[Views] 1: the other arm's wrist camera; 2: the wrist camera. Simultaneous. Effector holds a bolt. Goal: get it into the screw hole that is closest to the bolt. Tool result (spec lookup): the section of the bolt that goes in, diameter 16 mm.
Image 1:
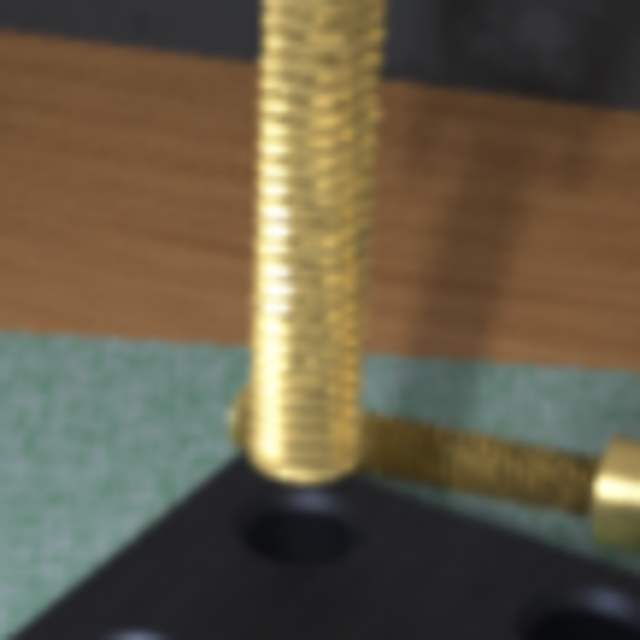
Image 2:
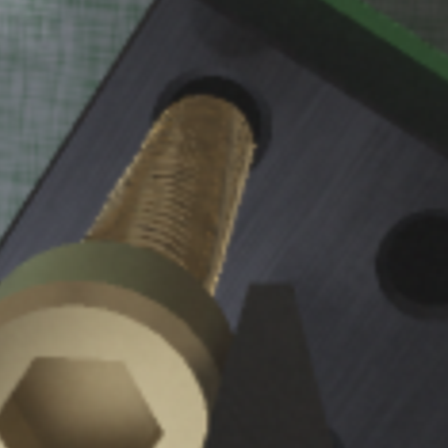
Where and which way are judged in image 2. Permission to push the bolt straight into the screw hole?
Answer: Yes. It's lined up and straight, so guide it straight in.
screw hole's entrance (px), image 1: (300, 525)
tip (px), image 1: (303, 455)
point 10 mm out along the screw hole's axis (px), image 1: (303, 467)
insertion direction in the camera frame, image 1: [0.01, 0.89, 0.46]
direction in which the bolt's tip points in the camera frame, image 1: [0.01, 0.89, 0.46]
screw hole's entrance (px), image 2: (211, 125)
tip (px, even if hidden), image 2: (203, 142)
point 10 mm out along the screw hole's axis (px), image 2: (205, 139)
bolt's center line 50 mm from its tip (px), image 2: (159, 243)
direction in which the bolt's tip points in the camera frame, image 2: [0.01, -0.19, 0.98]
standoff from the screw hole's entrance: 12 mm
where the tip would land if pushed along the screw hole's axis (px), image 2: (211, 124)
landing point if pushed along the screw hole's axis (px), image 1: (299, 525)
